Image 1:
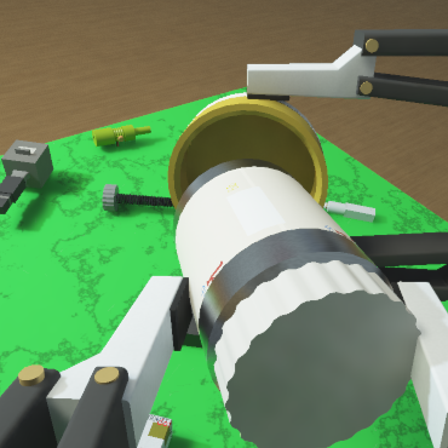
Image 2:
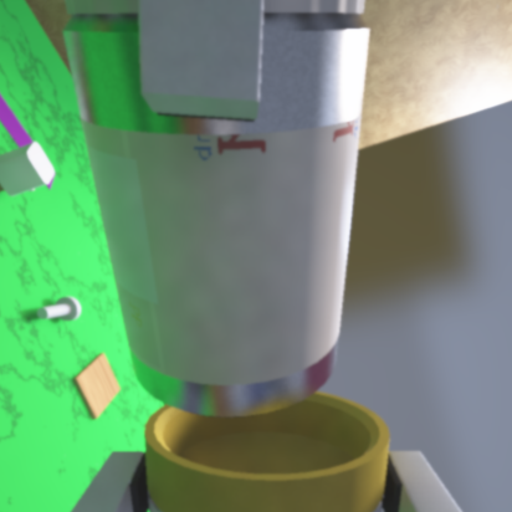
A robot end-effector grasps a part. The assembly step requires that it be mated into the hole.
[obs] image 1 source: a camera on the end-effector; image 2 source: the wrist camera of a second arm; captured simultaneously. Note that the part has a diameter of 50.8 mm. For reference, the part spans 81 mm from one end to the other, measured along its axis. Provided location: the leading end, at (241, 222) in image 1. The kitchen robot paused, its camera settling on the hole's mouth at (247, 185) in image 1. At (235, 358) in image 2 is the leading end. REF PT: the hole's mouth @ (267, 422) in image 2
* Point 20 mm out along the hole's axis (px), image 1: (243, 204)
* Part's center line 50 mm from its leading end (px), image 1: (284, 299)
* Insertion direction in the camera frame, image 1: [0.01, -0.44, 0.90]
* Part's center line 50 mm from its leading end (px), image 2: (224, 141)
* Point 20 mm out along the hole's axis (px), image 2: (268, 348)
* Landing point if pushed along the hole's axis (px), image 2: (235, 420)
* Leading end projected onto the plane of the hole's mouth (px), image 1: (244, 204)
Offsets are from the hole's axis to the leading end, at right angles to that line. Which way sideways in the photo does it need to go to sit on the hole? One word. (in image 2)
right
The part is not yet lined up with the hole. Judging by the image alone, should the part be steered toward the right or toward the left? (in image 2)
Toward the right
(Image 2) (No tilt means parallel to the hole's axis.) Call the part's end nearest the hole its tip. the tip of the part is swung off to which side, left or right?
right
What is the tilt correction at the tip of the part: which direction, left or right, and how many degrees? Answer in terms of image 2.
Left, 2°
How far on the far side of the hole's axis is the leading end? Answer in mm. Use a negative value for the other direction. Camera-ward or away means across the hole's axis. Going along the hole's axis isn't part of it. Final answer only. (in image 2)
1
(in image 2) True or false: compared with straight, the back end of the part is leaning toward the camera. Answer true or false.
true
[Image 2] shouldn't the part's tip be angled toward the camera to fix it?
yes
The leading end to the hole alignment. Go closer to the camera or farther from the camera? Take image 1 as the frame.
Closer
